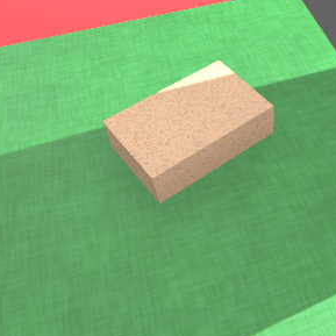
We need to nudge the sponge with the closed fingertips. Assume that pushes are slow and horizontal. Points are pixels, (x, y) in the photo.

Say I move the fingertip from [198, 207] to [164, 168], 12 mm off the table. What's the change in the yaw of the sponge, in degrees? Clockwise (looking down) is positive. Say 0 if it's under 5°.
16
